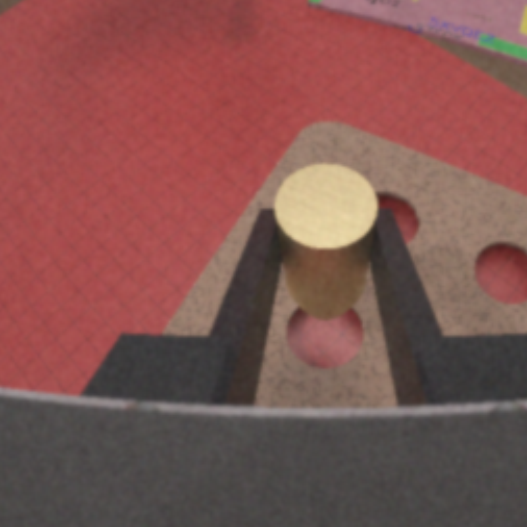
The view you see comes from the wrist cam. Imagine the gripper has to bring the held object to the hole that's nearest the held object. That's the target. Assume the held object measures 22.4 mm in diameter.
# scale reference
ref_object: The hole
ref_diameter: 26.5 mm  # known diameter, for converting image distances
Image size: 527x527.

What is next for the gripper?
It's lined up and straight, so push it straight in.

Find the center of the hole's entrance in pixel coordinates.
x=325, y=331

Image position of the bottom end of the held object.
x=325, y=297

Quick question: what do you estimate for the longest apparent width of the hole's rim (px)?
78 px

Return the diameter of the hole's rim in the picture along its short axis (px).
72 px

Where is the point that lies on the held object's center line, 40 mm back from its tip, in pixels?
x=325, y=225

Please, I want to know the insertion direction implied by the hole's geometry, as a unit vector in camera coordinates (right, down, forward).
[0.00, 0.53, 0.85]

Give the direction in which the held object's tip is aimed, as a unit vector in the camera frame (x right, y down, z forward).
[0.00, 0.53, 0.85]

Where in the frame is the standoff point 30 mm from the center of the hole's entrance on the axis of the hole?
x=324, y=294

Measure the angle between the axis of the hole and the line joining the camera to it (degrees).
21 degrees

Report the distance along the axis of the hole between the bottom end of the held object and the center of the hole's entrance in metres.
0.0272 m

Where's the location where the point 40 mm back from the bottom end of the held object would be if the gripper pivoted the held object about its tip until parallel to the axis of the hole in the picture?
x=325, y=225

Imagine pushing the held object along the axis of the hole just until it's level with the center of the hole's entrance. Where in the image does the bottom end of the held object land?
x=325, y=330

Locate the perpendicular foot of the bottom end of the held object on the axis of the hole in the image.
x=324, y=298
